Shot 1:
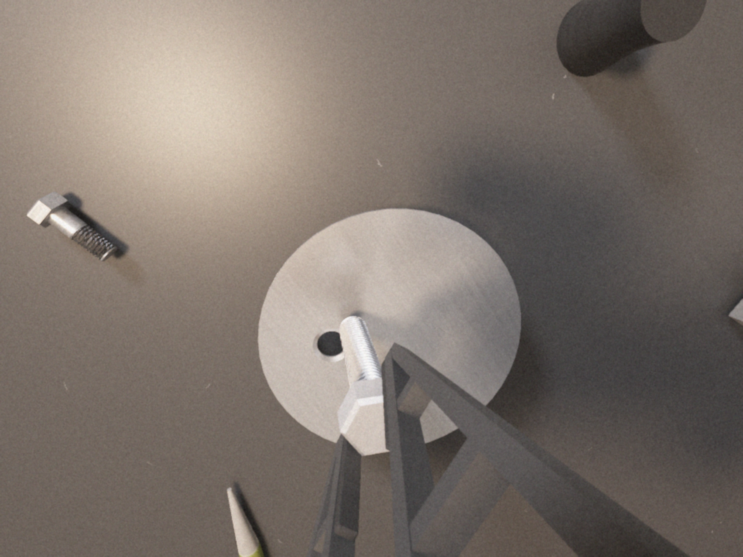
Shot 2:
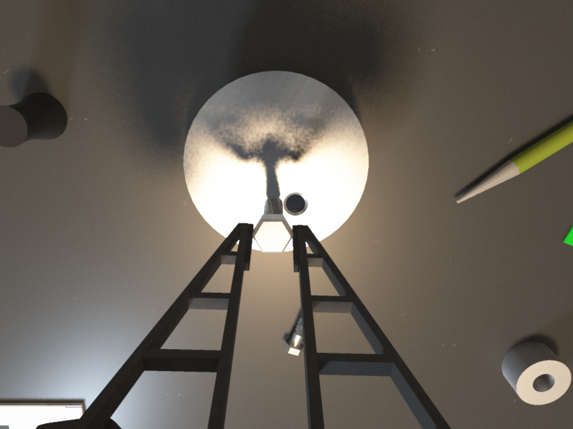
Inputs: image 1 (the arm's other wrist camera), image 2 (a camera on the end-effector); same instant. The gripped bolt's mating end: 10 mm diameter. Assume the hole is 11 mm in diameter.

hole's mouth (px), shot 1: (331, 345)
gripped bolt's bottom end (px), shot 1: (353, 328)
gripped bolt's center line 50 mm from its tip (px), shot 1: (377, 419)
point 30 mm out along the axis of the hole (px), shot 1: (332, 391)
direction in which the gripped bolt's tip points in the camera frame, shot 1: [-0.16, -0.31, 0.94]
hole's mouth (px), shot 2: (295, 204)
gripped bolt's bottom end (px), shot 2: (273, 204)
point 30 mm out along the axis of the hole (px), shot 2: (299, 222)
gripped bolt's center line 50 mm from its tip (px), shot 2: (272, 234)
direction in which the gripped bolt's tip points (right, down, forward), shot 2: [-0.02, -0.29, 0.96]
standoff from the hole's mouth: 7.4 mm
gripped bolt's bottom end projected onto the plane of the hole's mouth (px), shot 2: (273, 199)
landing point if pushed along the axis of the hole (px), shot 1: (351, 320)
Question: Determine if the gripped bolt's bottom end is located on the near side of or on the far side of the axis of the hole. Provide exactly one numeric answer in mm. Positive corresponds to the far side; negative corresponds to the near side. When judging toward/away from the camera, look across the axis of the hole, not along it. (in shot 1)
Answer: -9.6
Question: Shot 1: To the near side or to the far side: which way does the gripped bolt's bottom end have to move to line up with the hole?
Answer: far side
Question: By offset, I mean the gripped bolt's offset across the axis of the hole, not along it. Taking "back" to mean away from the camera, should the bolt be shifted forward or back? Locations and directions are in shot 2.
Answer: back
